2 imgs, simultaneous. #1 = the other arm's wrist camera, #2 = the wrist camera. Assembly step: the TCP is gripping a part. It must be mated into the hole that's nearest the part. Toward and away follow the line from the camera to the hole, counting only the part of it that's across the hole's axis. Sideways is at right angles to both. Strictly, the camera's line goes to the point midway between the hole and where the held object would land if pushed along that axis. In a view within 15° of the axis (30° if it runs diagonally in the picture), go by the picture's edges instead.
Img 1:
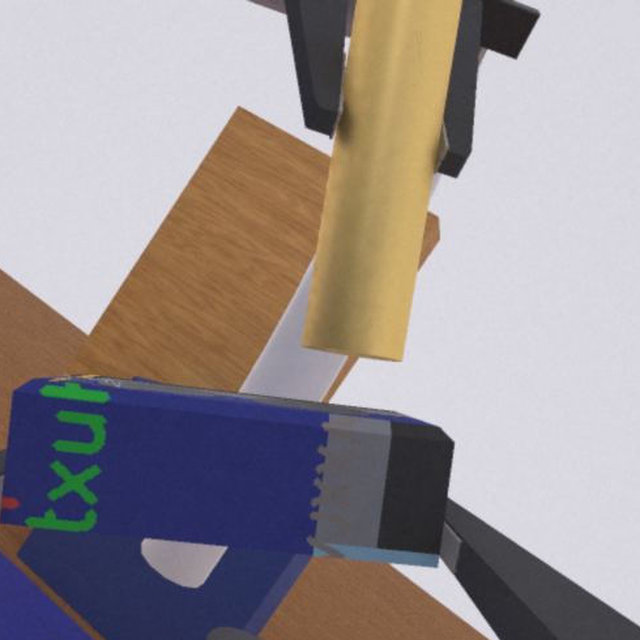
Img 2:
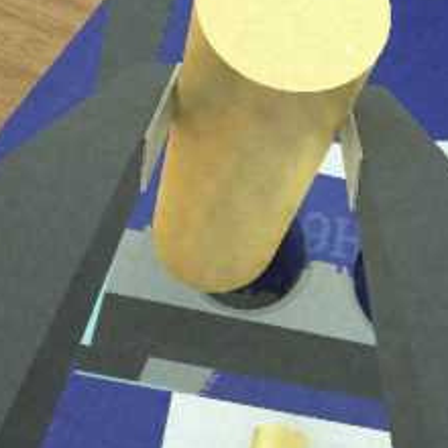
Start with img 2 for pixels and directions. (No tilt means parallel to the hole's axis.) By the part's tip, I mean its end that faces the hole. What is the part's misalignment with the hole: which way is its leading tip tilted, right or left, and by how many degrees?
Right, 1.8 degrees
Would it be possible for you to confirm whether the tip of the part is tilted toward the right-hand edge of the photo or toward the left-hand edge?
It is tilted toward the right-hand edge.
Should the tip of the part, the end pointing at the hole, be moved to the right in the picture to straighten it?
No
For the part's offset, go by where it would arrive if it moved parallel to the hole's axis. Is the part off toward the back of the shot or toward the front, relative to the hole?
Toward the front
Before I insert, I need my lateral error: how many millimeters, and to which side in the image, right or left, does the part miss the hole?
6.6 mm, left
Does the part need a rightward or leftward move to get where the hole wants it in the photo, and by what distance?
Rightward, 6.6 mm
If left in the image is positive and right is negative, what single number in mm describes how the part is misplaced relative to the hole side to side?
+6.6 mm
